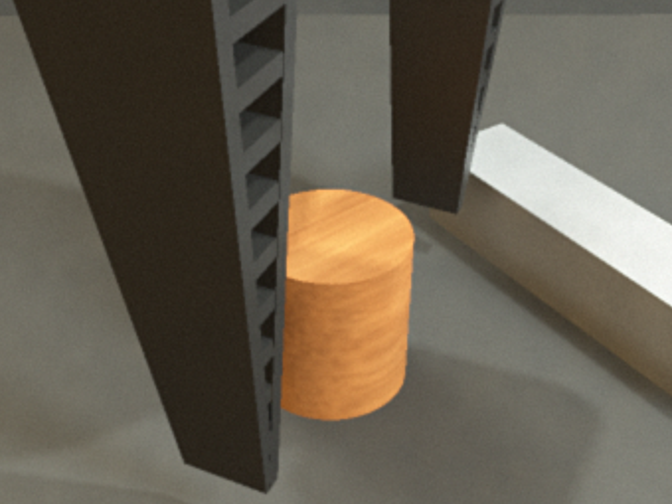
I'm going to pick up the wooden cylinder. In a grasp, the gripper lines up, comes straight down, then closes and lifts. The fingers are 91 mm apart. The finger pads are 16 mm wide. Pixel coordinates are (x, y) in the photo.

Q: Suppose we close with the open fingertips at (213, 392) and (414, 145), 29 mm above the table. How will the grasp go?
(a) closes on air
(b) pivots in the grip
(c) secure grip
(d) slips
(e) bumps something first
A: c
